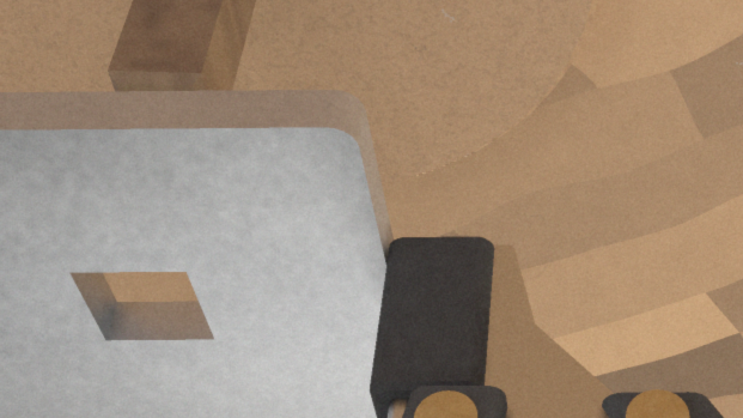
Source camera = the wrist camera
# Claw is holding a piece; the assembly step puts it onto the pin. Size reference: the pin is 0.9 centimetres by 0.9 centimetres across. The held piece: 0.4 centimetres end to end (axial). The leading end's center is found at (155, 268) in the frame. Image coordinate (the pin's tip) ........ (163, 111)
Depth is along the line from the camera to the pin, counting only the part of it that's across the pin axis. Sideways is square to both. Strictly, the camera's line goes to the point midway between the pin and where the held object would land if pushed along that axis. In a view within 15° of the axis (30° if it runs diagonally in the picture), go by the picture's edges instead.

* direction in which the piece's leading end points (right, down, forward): [0.00, -0.77, 0.63]
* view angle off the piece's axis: 53.9°
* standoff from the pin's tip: 23.1 mm
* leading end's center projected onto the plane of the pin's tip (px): (208, 82)
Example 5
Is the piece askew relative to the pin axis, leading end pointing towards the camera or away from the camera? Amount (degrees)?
away, 0.1°
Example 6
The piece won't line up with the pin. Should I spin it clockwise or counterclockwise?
Spin it 2.7° clockwise.
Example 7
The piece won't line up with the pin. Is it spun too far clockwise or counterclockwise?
It's spun 2.7° too far counterclockwise.
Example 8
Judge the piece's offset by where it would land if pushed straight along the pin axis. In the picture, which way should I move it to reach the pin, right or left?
left
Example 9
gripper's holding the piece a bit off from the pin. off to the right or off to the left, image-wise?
to the right
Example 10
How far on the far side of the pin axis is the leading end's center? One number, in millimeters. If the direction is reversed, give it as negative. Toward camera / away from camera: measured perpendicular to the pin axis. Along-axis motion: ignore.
-5.8
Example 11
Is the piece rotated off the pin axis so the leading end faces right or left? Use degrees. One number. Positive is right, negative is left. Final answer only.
-0.1
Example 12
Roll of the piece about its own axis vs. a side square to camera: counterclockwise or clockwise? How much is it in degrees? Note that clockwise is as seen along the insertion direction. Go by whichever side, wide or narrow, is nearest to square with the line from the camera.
counterclockwise, 24.6°
